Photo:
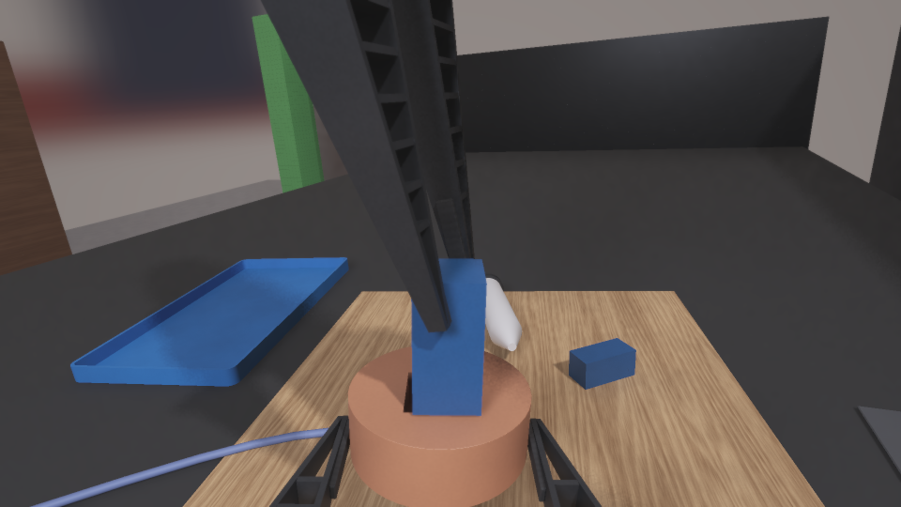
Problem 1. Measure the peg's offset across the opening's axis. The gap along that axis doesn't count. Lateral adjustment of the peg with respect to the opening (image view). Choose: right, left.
Left

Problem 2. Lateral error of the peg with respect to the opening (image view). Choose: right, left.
Right

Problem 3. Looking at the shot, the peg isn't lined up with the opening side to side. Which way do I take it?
Left

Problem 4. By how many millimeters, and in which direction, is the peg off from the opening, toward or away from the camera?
3 mm toward the camera

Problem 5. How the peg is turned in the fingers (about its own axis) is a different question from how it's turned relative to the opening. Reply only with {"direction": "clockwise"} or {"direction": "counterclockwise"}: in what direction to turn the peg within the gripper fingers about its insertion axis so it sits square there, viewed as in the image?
{"direction": "clockwise"}
